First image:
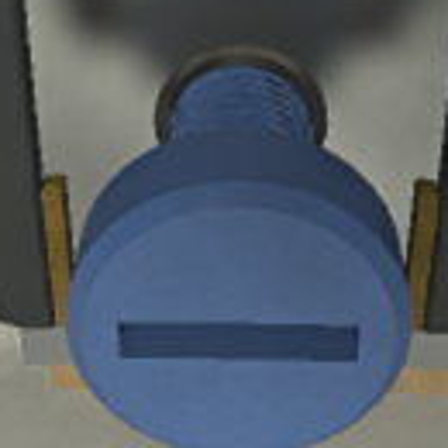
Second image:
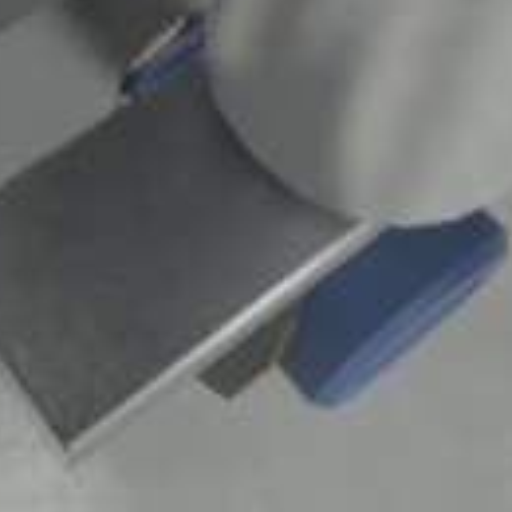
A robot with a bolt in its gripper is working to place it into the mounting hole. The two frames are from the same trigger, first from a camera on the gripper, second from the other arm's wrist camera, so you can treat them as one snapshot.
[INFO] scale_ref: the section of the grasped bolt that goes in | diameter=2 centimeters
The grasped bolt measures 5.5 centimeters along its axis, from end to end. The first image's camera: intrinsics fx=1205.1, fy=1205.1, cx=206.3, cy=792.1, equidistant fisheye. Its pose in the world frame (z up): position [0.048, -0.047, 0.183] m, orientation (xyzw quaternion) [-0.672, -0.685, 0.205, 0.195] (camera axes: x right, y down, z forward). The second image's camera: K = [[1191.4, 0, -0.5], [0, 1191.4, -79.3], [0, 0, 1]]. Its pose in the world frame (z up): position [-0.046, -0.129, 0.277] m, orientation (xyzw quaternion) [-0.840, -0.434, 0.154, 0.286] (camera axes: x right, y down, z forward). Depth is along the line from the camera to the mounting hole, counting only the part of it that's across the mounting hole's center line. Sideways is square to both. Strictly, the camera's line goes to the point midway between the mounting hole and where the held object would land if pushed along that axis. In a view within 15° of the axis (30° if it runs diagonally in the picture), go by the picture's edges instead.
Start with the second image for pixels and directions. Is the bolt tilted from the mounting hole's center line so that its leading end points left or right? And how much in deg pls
0°
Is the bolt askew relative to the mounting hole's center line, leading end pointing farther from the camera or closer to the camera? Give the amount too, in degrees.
0°
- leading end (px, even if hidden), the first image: (240, 124)
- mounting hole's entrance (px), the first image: (240, 122)
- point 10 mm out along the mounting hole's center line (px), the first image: (240, 152)
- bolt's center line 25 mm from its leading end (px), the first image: (240, 207)
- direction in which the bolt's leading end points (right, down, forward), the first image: [0.03, -0.84, 0.54]
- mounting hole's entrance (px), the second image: (173, 60)
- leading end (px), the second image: (174, 62)
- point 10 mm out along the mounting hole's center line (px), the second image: (213, 103)
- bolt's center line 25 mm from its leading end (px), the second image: (277, 175)
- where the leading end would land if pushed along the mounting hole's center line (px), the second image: (173, 61)
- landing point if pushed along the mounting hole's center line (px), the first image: (240, 123)
